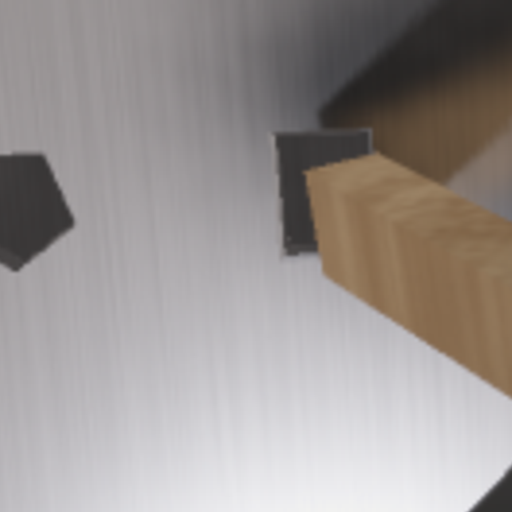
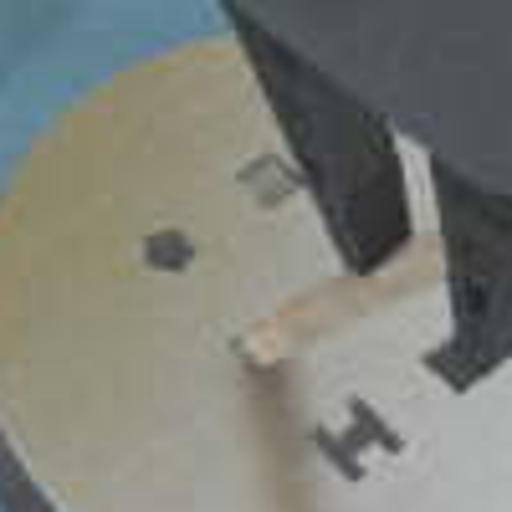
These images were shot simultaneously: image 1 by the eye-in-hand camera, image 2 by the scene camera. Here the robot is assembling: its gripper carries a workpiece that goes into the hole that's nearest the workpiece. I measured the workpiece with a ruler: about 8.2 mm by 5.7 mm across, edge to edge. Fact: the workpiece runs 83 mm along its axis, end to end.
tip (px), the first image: [349, 214]
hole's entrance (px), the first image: [325, 195]
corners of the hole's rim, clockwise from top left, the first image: [274, 136], [367, 133], [375, 252], [284, 256]
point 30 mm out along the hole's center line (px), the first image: [289, 299]
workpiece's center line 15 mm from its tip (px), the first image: [430, 261]
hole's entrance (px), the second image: [260, 342]
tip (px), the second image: [268, 337]
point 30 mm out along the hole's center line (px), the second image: [276, 243]
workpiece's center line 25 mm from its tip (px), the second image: [323, 310]
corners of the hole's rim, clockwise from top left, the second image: [225, 343], [267, 313], [294, 341], [252, 371]
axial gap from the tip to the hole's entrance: 4.6 mm
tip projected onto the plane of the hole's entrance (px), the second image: [266, 352]
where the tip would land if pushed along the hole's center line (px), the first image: [353, 200]

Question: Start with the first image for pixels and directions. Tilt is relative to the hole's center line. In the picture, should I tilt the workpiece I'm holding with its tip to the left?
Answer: No

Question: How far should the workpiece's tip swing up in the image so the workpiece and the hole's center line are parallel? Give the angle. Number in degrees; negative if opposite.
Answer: -2

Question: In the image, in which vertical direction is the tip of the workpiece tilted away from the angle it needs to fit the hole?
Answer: Up

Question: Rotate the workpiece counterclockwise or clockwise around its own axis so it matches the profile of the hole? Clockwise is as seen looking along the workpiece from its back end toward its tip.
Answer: clockwise

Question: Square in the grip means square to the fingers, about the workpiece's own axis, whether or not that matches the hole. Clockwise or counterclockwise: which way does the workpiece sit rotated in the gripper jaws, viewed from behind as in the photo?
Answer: Counterclockwise

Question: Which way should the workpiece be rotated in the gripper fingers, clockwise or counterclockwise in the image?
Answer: Clockwise

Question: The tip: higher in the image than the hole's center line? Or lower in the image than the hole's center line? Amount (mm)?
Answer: 0.5 mm lower

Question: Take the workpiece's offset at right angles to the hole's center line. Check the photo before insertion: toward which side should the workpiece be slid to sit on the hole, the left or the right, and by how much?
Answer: The left, 2.0 mm

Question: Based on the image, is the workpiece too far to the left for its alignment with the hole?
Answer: No
